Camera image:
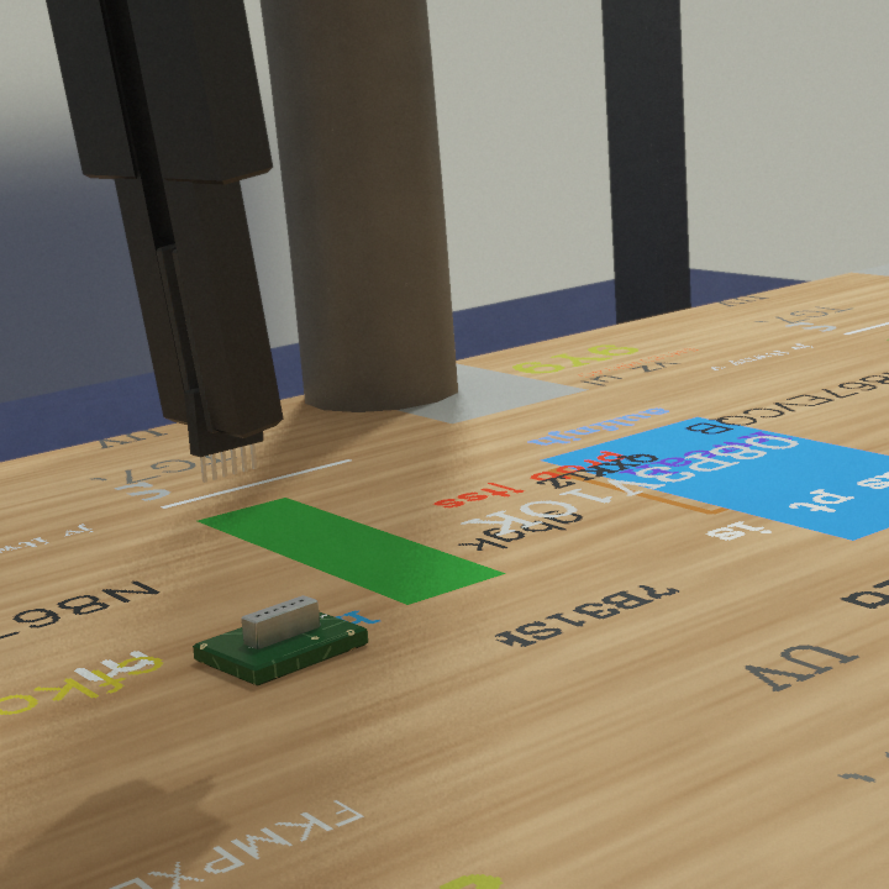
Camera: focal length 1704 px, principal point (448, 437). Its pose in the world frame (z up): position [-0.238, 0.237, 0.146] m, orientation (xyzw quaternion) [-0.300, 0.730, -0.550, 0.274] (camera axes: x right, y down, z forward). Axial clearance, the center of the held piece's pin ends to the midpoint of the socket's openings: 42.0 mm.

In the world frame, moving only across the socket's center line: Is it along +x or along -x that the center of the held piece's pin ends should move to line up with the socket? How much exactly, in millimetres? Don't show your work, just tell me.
+x, 22.9 mm
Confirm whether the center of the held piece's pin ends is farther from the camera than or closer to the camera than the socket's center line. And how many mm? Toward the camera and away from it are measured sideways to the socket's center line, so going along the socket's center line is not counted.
closer, 33.0 mm
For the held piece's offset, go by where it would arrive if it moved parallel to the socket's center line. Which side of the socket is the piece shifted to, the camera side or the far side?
The camera side, 33.0 mm.
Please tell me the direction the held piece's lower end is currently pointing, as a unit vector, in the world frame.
[0.00, 0.01, -1.00]
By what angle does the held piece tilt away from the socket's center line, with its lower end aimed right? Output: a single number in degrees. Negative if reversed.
-0.7
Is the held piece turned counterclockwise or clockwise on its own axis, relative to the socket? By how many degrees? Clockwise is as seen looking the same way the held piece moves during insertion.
0.0°
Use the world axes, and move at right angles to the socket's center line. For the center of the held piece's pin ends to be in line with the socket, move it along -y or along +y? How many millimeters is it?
-y, 25.0 mm
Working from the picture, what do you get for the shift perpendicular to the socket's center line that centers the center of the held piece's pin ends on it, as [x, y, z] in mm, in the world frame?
[22.9, -25.0, 0.0]
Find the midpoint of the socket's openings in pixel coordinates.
(279, 607)
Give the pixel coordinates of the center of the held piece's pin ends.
(230, 475)
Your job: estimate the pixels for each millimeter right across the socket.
4.3
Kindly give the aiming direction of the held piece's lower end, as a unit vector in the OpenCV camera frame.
[0.06, 0.97, 0.24]
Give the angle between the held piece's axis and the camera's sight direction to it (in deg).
75.4°
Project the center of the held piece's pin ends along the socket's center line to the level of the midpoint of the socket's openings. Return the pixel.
(250, 662)
